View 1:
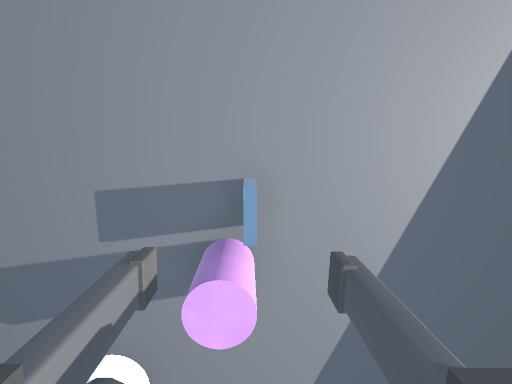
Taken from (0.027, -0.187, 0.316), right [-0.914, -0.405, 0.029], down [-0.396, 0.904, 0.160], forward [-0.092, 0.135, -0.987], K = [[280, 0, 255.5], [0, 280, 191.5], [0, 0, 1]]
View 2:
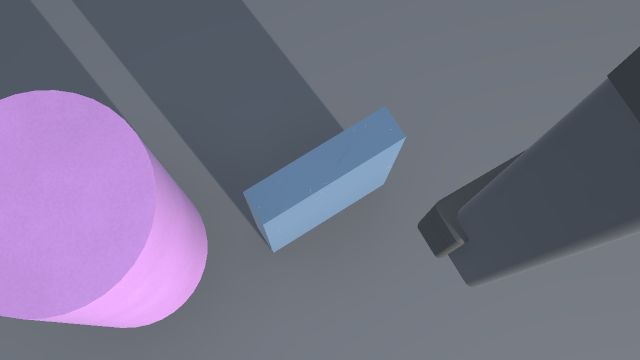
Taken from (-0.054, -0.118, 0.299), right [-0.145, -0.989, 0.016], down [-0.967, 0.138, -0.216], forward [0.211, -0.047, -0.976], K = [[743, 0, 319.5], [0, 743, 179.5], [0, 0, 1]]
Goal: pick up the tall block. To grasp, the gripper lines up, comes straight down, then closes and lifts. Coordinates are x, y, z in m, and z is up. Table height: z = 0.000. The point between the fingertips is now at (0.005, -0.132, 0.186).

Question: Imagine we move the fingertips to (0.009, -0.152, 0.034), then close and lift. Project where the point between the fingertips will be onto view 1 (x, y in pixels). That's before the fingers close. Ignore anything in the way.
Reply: (250, 185)

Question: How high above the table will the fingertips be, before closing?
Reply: 0.034 m

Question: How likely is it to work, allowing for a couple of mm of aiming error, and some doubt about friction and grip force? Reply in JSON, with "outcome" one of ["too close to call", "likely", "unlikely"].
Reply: {"outcome": "likely"}
